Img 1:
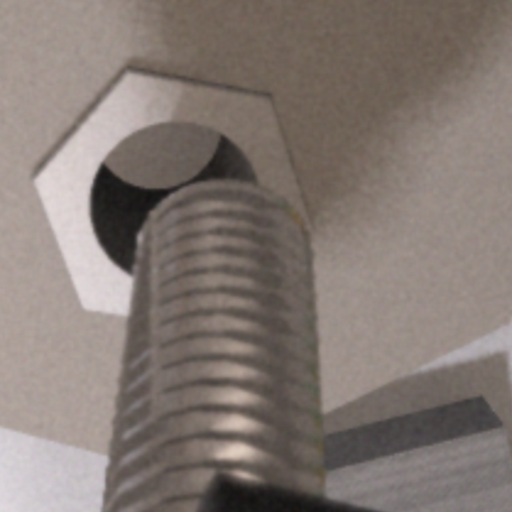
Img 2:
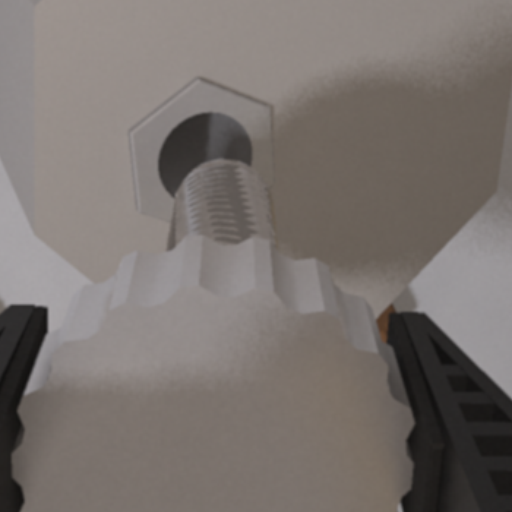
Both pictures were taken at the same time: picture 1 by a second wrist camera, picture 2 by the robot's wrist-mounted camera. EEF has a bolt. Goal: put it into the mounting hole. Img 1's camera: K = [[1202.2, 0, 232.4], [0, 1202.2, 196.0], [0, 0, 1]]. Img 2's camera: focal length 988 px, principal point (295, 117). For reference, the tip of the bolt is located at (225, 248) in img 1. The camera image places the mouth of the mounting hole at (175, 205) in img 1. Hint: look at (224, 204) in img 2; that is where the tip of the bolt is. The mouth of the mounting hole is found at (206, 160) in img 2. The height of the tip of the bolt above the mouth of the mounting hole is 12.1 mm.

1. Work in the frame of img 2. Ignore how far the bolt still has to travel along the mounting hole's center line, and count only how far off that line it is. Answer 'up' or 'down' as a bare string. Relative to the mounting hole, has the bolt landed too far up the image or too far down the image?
down
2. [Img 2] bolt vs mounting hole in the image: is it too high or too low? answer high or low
low
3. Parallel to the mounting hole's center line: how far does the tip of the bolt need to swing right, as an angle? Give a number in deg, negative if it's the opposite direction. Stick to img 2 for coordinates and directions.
-20
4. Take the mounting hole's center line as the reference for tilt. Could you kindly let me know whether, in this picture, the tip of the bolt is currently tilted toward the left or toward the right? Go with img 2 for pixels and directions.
The tip is tilted toward the right.
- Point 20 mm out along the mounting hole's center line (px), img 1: (187, 254)
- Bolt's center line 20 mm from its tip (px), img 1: (221, 368)
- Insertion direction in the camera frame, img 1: [-0.11, -0.25, 0.96]
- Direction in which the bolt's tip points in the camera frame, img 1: [0.02, -0.56, 0.83]
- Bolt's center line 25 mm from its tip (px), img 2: (222, 256)
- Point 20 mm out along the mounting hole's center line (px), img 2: (240, 193)
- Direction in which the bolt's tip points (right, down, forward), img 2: [-0.06, -0.28, 0.96]
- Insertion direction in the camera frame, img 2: [-0.40, -0.29, 0.87]
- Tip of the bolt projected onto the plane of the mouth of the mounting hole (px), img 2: (204, 183)
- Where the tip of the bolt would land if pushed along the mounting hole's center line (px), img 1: (215, 219)
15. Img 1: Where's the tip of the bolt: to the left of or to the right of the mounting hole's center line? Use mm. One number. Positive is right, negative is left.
4.2
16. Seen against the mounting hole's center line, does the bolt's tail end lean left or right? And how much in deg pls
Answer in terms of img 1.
12° left
